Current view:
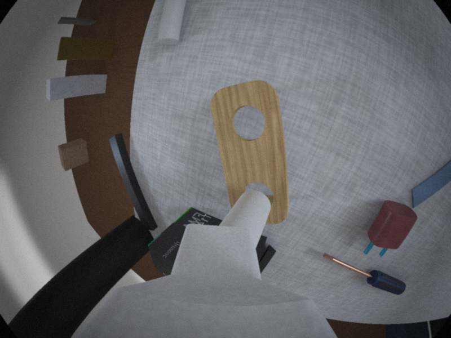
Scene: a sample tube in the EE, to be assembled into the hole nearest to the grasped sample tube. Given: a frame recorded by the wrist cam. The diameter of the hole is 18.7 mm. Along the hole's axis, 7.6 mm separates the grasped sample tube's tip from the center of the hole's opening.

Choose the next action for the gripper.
It's lined up and straight, so slide it straight in.
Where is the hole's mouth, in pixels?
(257, 197)
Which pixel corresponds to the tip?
(254, 204)
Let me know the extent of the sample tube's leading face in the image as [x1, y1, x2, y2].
[241, 191, 269, 216]
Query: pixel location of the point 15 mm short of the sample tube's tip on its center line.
(246, 220)
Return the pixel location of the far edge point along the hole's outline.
(251, 208)
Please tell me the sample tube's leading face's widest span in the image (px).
29 px
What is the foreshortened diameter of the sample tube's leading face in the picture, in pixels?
24 px
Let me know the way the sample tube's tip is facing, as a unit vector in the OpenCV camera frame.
[0.41, -0.34, 0.85]
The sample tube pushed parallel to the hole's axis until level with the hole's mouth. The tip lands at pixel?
(258, 197)
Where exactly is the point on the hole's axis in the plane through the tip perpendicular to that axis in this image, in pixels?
(254, 203)
